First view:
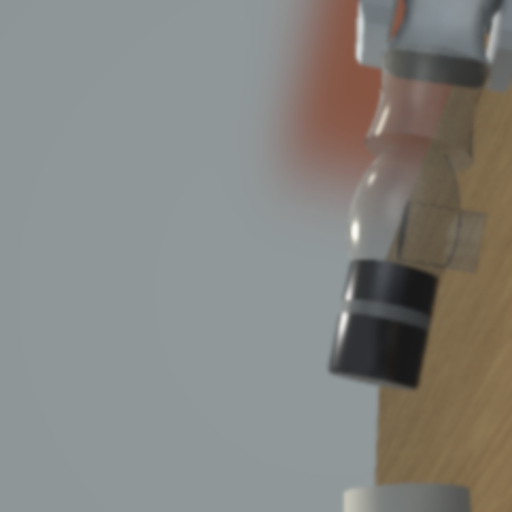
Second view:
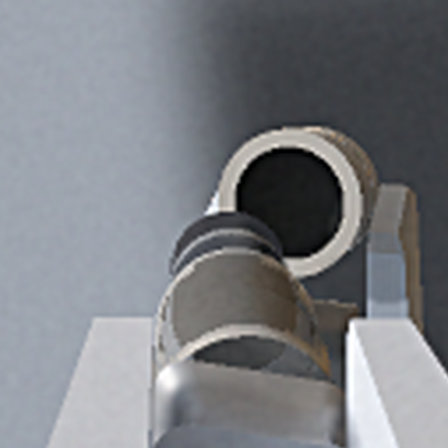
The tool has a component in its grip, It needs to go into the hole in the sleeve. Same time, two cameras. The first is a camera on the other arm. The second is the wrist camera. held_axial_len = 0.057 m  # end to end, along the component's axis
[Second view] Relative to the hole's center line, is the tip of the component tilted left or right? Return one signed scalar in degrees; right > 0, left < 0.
-13
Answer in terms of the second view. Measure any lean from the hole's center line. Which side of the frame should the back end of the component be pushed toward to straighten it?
Left
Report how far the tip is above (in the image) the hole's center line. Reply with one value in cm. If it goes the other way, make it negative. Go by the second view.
-0.60
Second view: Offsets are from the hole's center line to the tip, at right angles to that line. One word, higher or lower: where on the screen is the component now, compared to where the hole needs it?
lower
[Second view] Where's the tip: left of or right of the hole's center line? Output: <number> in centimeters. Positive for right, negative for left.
-0.45
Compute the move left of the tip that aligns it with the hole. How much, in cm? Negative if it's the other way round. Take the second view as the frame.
-0.45
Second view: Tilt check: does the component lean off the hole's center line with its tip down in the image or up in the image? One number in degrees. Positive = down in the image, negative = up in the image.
-11
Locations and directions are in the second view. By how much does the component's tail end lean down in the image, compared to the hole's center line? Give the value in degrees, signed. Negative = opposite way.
11
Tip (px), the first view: [372, 381]
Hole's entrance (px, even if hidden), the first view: [406, 491]
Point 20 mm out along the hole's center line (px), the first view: [399, 346]
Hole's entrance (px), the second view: [288, 202]
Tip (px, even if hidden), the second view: [228, 267]
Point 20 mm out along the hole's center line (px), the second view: [259, 214]
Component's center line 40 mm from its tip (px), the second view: [246, 412]
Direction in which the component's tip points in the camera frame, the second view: [0.01, -0.03, 1.00]
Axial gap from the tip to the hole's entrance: 1.35 cm
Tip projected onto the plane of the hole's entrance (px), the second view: [250, 255]
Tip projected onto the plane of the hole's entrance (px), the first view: [375, 486]
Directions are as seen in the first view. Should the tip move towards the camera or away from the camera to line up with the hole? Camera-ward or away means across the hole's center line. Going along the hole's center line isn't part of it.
Away
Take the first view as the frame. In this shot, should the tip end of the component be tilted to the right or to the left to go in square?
It should be tilted to the right.
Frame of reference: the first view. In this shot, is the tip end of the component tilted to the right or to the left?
It's tilted to the left.
